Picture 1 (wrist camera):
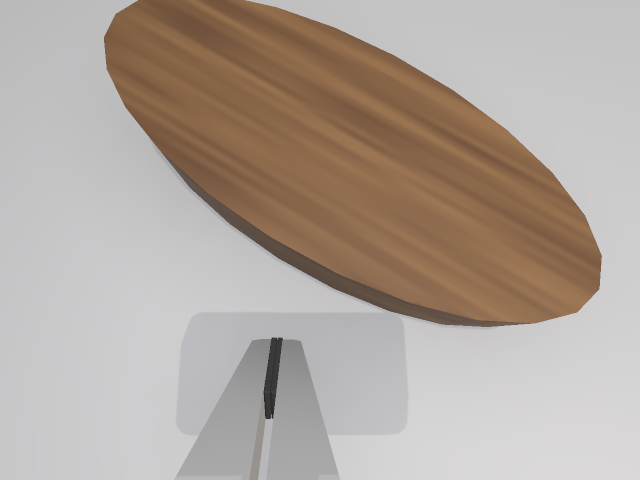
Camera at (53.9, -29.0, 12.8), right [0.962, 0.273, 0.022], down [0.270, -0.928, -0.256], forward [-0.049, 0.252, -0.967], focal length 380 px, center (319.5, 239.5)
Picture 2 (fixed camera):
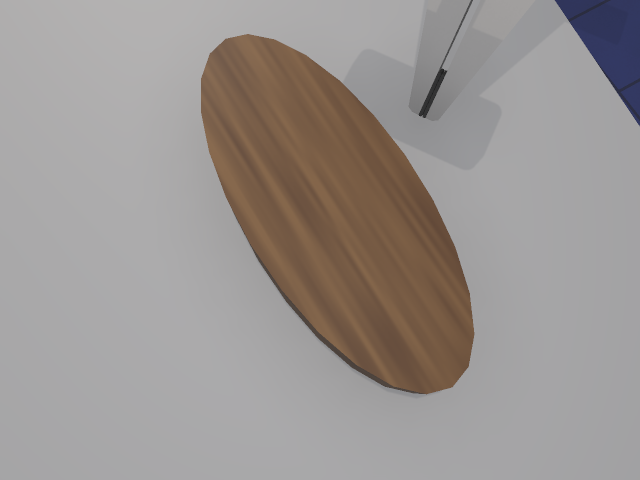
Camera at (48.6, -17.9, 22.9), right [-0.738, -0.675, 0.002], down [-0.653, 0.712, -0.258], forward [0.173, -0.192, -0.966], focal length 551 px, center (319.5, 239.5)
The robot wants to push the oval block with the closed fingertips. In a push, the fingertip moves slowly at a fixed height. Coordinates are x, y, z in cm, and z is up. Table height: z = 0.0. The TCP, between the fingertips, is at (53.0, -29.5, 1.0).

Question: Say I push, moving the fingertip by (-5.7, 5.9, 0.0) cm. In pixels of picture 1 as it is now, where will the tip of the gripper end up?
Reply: (170, 130)

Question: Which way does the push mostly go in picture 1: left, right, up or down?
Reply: up

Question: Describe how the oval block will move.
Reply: It slides, and turns clockwise by about 10° (seen from above).

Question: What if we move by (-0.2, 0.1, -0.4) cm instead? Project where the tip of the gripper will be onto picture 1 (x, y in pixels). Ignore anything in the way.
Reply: (273, 346)
